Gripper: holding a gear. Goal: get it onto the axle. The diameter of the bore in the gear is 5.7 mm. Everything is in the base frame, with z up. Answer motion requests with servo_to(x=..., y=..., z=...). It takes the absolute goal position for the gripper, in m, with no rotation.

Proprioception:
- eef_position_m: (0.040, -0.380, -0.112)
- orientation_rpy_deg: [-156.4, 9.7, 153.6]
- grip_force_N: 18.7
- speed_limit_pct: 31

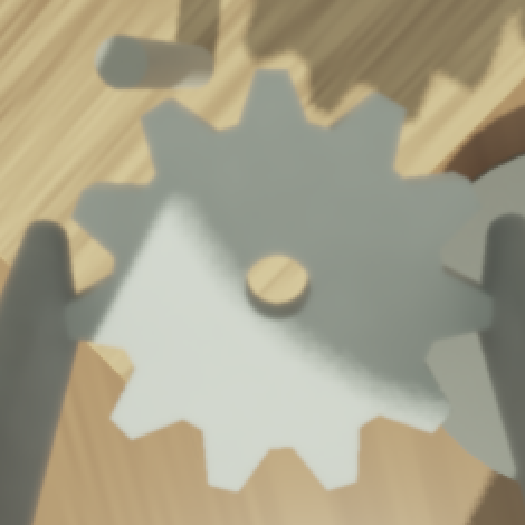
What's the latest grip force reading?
18.7 N
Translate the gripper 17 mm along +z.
servo_to(x=0.040, y=-0.380, z=-0.095)
